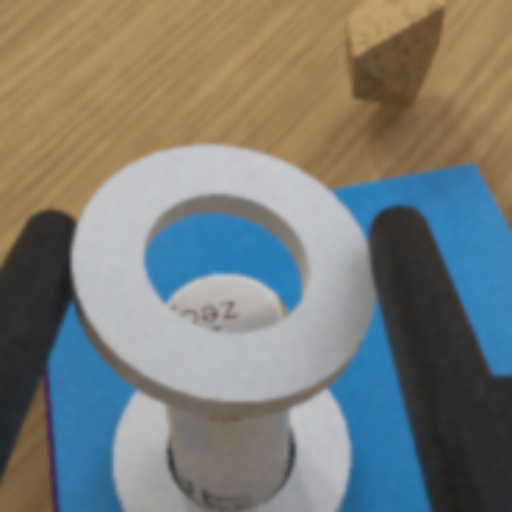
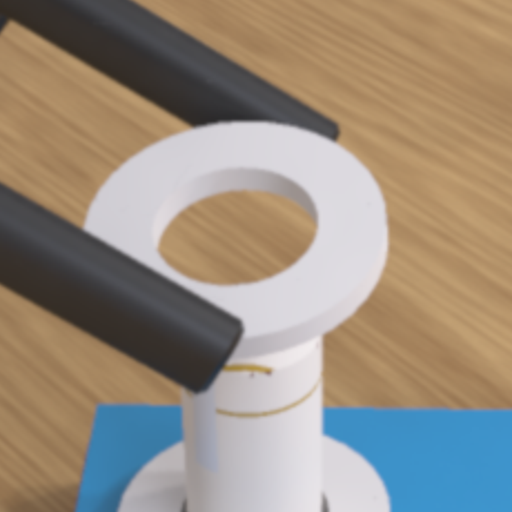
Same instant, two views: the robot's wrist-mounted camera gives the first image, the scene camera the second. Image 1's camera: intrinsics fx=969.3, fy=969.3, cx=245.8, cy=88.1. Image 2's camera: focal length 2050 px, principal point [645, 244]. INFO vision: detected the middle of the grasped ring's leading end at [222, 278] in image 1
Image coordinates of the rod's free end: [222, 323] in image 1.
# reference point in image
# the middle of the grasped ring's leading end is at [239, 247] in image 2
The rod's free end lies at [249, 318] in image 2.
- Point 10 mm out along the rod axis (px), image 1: [220, 287]
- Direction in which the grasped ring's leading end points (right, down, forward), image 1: [-0.18, 0.71, 0.68]
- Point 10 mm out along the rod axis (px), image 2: [248, 267]
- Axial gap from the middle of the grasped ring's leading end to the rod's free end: 13.9 mm
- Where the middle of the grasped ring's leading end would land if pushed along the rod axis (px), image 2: [241, 318]
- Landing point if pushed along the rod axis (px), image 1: [225, 330]
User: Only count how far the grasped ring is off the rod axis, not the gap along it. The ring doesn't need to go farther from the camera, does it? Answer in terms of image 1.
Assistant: Yes, it does.
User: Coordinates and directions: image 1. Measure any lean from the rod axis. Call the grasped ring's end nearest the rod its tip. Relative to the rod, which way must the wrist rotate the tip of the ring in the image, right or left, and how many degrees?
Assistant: Right, 11 degrees
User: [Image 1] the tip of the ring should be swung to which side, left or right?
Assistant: right
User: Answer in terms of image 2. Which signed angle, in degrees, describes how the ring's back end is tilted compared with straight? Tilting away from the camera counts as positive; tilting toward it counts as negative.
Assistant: -11°
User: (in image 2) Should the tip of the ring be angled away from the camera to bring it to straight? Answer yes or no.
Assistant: no
